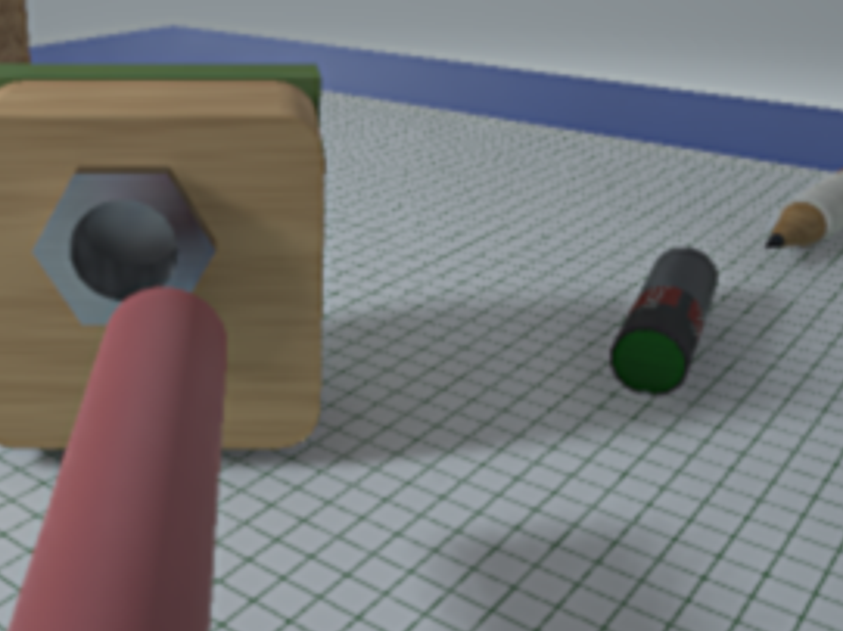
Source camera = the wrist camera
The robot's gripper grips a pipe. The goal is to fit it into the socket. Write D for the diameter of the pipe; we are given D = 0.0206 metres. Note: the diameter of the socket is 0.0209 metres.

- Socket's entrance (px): [123, 251]
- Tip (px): [166, 344]
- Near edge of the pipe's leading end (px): [181, 289]
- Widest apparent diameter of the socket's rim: 109 px
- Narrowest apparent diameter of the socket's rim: 101 px
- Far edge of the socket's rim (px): [111, 299]
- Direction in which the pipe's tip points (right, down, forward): [0.00, -0.32, 0.95]
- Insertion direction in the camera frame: [0.00, -0.32, 0.95]
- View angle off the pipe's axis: 25°
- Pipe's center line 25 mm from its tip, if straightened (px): [152, 417]
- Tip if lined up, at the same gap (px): [102, 312]
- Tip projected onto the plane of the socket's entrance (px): [178, 279]

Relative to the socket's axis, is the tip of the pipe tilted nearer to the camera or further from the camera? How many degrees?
0°

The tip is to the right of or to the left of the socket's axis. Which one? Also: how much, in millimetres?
12 mm right

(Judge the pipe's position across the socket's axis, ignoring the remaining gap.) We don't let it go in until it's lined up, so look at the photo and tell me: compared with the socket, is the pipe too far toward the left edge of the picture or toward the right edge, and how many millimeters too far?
Toward the right edge, 12 mm

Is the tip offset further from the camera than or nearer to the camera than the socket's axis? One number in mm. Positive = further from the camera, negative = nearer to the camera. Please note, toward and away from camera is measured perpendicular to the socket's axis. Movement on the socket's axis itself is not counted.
3

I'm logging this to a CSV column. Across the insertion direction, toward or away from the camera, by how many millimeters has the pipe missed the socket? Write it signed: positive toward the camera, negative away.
-3

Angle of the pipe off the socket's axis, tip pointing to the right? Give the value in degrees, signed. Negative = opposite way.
0
